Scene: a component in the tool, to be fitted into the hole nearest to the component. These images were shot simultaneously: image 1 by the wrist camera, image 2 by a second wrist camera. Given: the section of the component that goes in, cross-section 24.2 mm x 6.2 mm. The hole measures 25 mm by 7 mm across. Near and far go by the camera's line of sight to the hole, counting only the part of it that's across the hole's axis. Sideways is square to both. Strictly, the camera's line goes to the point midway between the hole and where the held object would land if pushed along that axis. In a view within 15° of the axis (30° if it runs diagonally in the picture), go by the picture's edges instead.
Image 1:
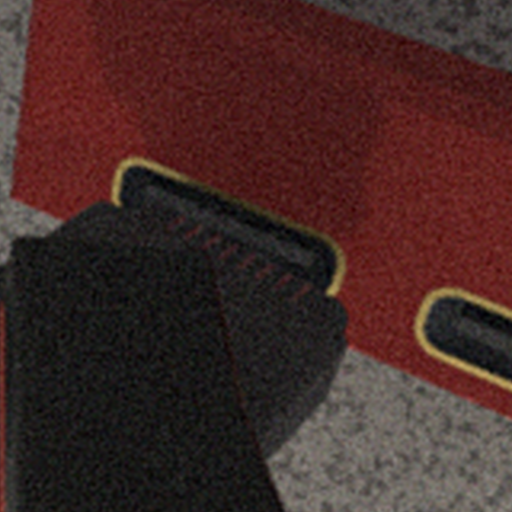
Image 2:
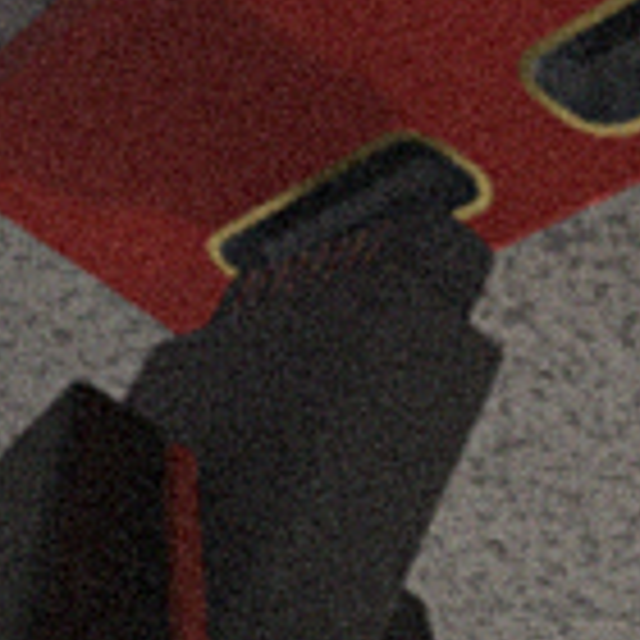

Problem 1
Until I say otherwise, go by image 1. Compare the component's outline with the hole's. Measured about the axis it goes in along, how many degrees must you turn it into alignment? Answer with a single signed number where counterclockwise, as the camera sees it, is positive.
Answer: +3 degrees

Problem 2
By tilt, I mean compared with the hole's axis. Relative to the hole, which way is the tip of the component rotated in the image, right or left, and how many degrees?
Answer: Right, 5 degrees

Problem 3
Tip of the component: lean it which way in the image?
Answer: Left

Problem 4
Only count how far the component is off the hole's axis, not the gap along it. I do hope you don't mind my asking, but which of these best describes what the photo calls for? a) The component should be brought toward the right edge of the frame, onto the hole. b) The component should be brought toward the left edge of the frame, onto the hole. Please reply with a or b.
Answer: b

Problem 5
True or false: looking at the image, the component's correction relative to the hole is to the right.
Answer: False
